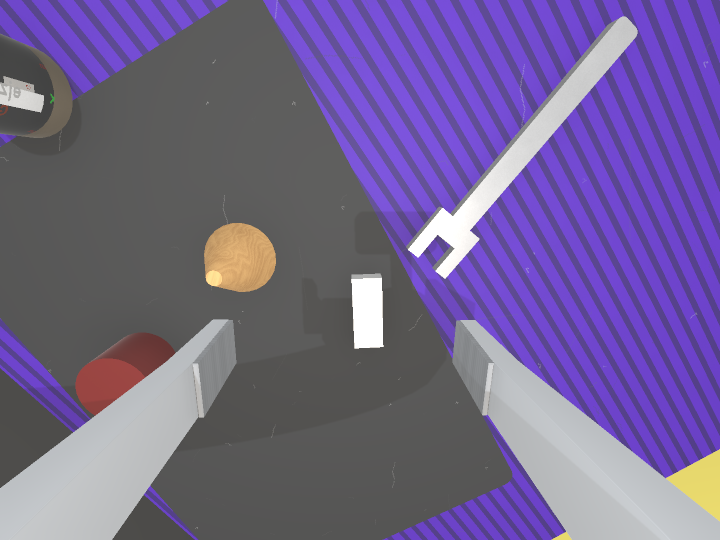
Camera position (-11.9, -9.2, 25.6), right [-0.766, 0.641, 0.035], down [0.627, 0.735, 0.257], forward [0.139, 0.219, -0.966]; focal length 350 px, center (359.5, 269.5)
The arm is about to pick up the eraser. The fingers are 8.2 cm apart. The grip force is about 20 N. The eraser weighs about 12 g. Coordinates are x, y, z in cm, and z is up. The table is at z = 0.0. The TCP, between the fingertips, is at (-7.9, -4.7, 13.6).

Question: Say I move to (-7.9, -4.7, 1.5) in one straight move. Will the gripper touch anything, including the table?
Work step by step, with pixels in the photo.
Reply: Path of the gripper's tip: (345, 341) to (346, 263)
Height above the table: 13.6 cm to 1.5 cm
Nothing is in the way.
Answer: No
